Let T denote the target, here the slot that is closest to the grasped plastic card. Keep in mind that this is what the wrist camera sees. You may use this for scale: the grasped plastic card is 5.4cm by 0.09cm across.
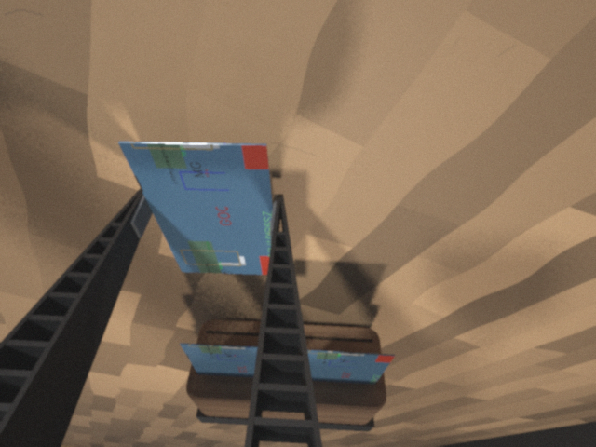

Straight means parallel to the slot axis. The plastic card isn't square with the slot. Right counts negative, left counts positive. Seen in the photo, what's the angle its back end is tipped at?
2.1°

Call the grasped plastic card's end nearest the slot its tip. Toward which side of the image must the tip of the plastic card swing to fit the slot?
Left

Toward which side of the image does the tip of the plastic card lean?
Right
